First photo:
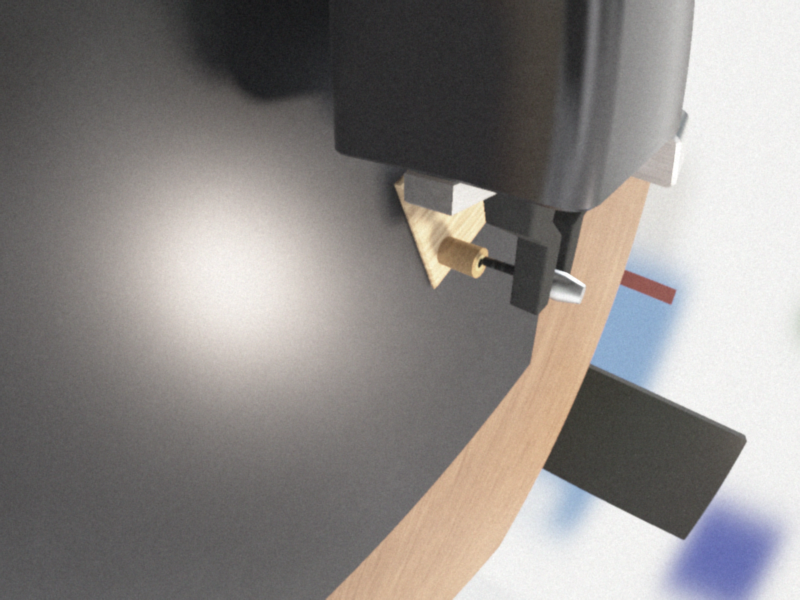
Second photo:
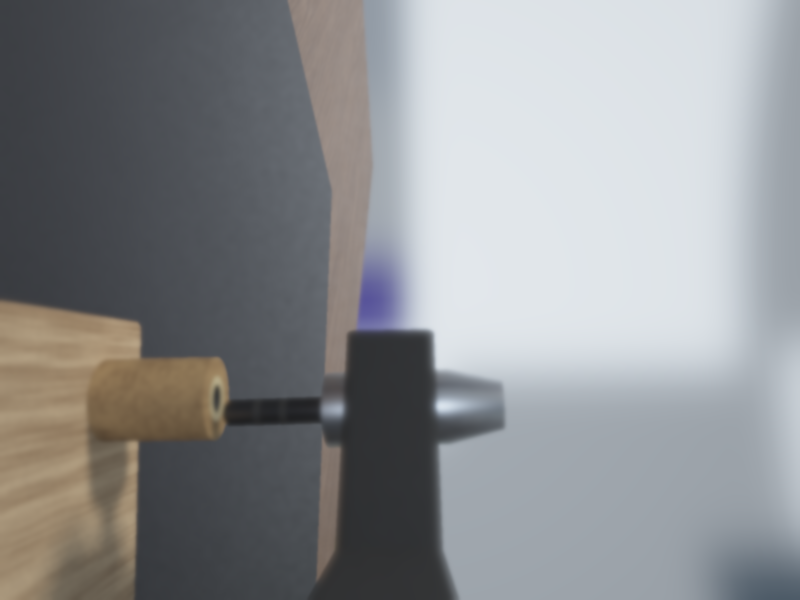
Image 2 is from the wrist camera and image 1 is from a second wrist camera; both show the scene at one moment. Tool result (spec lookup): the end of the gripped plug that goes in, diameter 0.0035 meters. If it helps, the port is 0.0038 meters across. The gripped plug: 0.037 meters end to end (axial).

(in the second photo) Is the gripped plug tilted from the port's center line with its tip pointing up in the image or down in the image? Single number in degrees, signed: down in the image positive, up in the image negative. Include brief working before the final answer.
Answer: Tip at (225, 413)
30 mm back along its center line: (449, 406)
If it were straight, that would be at (449, 409)
The difference has a component of 4.0 px up in the image
At about 7.71 px/mm, that's 4.0 / 7.71 = 0.5 mm
Its rear end leans asin(0.5 / 30) = 1° that way, so its tip points down in the image
=> 1

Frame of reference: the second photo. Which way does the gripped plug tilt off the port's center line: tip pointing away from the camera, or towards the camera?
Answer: Away

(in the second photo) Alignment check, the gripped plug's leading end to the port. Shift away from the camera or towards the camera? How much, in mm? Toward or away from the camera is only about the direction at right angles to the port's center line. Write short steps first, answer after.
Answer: The second photo: tip at (225, 413), port at (216, 398)
The first photo: tip at (483, 260), port at (480, 263)
Let g be the gap along the axis, d the offset away from the second photo's camera, and s the offset downward in the second photo
s ≈ 2.0 mm
In the second photo it looks 1.3 mm out along the axis: 0.95 g + 0.3 d = 1.3
In the first photo it looks -1.3 mm across the axis (down is positive): 0.8 d - 0.6 s = -1.3
Solving: g = 1.4 mm, d = -0.1 mm
=> Away, 0.1 mm
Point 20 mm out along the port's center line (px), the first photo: (530, 282)
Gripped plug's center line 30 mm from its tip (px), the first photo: (563, 287)
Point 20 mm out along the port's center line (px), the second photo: (364, 396)
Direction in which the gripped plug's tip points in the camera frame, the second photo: [-1.00, 0.05, 0.08]
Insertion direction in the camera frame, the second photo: [-1.00, 0.02, 0.03]
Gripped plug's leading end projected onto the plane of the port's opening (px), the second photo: (215, 413)
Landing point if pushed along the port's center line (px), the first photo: (479, 259)
